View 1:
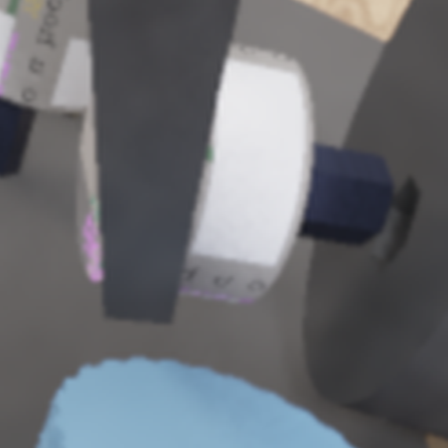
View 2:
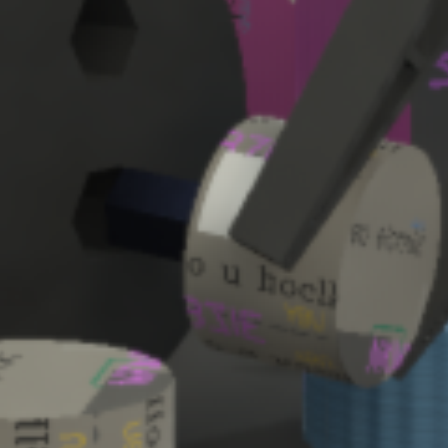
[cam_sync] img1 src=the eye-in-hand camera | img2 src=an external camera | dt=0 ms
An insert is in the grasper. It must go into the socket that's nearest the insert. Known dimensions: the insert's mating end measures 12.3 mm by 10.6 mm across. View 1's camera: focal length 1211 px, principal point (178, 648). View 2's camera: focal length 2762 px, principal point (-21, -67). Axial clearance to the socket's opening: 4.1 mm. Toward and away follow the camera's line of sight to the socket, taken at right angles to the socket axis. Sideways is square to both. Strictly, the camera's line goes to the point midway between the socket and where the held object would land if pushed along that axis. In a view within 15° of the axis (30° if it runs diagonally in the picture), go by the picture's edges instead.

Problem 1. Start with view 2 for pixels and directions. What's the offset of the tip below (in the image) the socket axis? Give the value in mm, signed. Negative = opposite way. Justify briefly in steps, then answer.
Tip at (124, 207), socket at (106, 213)
Gap along the axis ≈ 4.1 mm
Pushed straight in, it lands at (101, 203)
Its miss has a component of 9.3 px toward the top of the picture
Scale that way ≈ 7.46 px/mm
Offset = 9.3 / 7.46 = 1.2 mm
Final answer: -1.2
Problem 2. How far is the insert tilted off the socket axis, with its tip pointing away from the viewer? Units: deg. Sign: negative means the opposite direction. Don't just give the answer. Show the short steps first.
Tip at (124, 207)
30 mm back along its center line: (328, 253)
If it were straight, that would be at (305, 236)
The difference has a component of 29.9 px away from the viewer
At about 4.64 px/mm, that's 29.9 / 4.64 = 6.4 mm
Its tail end leans asin(6.4 / 30) = 12° that way, so its tip points toward the viewer
Final answer: -12
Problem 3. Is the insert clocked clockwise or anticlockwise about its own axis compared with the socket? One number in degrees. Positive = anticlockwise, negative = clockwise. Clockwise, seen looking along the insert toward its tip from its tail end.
-16
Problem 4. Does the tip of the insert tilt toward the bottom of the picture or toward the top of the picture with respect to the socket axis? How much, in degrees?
Up, 3 deg
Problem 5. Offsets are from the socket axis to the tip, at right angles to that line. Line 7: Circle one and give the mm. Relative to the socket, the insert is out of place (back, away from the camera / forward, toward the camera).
Forward, toward the camera, 1.2 mm
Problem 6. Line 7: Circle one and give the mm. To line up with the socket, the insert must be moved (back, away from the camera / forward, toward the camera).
Back, away from the camera, 1.2 mm
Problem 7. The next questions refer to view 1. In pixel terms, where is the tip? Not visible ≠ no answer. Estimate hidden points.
(373, 202)
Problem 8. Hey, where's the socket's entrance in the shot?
(395, 224)
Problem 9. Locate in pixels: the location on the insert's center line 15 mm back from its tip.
(276, 185)
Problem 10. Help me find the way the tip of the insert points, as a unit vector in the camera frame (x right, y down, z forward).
[0.93, 0.03, 0.36]
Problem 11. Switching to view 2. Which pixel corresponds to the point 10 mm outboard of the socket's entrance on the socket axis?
(163, 223)
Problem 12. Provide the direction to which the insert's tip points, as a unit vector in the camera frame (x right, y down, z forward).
[-0.84, -0.14, 0.52]
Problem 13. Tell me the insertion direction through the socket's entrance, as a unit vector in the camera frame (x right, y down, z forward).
[-0.72, -0.06, 0.69]
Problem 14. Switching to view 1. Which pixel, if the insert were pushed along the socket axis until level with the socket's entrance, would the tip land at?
(399, 212)
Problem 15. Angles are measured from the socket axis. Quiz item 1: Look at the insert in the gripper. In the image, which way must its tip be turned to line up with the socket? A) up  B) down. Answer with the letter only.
B
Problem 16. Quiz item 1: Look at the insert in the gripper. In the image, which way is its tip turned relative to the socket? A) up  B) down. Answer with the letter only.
A
